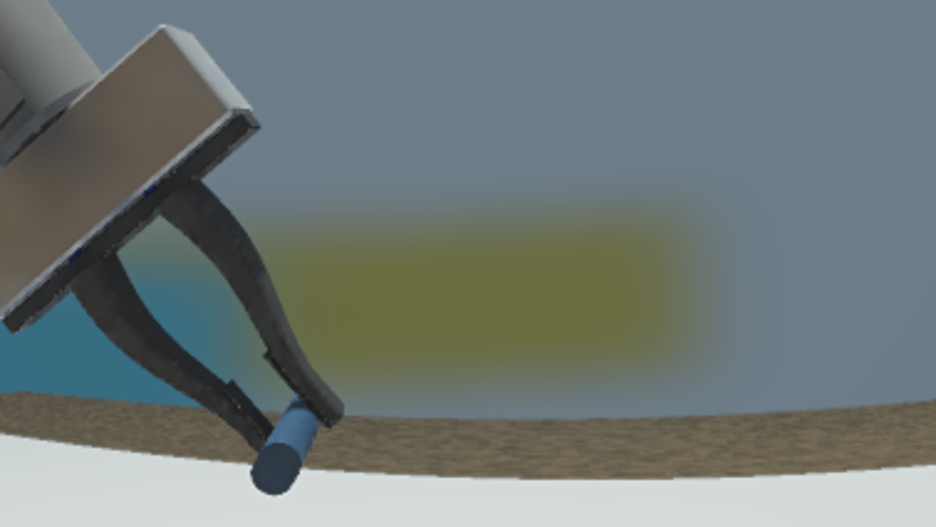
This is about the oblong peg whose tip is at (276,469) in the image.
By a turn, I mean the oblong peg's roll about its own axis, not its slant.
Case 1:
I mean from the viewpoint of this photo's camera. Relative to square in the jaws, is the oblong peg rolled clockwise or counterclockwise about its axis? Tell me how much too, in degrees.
counterclockwise, 19°
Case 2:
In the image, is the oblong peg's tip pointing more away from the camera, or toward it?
toward
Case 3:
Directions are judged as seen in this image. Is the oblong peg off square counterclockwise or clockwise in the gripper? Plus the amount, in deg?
counterclockwise, 19°
